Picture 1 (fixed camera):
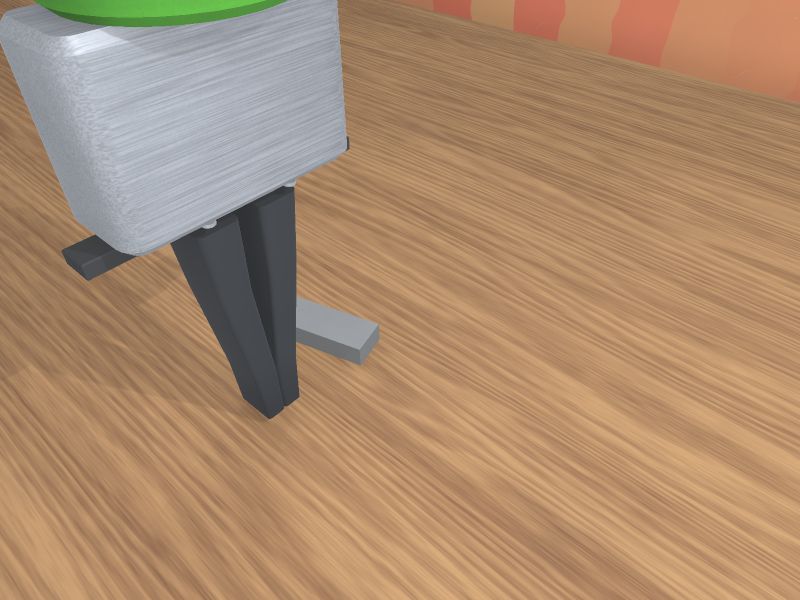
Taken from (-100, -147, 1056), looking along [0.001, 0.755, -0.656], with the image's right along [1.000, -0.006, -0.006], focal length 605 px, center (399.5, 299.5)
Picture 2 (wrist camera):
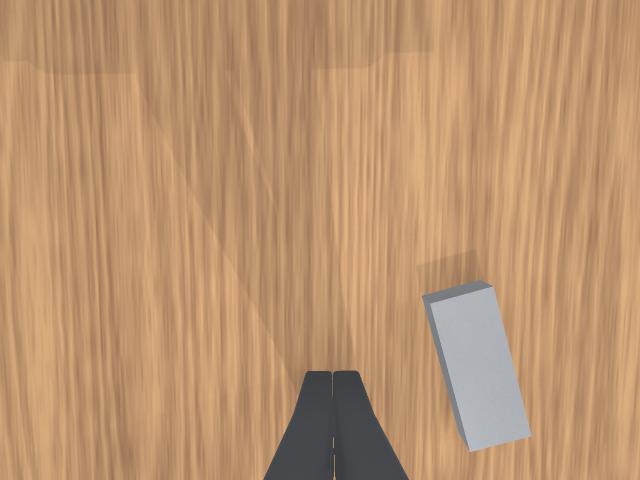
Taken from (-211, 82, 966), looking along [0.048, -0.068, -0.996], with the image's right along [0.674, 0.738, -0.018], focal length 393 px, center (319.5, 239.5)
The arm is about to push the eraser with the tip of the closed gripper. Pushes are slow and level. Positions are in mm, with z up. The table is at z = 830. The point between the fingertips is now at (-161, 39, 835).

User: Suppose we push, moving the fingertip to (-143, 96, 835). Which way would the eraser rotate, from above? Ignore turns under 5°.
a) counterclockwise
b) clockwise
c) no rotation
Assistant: b

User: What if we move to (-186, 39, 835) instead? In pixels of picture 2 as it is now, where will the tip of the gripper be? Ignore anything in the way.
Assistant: (283, 347)

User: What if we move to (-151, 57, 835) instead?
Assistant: (392, 386)
